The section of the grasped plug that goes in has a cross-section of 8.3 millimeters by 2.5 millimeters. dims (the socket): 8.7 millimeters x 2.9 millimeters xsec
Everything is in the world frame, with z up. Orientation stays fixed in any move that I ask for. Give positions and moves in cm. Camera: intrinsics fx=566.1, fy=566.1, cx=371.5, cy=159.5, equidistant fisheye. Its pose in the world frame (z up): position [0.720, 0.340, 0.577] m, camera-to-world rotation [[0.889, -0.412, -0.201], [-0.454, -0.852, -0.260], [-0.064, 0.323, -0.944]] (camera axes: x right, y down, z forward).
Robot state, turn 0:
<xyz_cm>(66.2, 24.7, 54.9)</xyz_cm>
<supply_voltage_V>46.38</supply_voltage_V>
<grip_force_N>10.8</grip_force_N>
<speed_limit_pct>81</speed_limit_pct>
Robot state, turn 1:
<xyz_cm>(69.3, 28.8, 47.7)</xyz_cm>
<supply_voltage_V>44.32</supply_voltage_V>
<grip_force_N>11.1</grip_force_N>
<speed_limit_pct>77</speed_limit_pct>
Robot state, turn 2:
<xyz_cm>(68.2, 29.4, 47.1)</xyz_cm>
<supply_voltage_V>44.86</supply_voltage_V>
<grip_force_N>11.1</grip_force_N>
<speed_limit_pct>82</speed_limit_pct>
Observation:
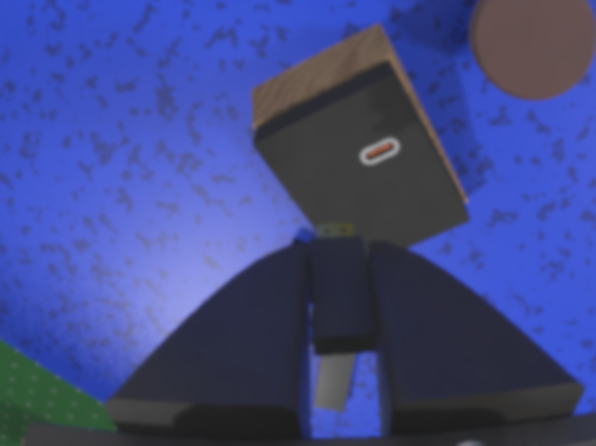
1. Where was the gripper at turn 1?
(69.3, 28.8, 47.7)
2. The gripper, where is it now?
(68.2, 29.4, 47.1)
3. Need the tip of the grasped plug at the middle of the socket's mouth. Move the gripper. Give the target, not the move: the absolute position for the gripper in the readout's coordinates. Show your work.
Now at (68.2, 29.4, 47.1)
Move by (1.3, 0.6, -2.4)
x: 68.2 + 1.3 = 69.5
y: 29.4 + 0.6 = 30.0
z: 47.1 - 2.4 = 44.7
Answer: (69.5, 30.0, 44.7)
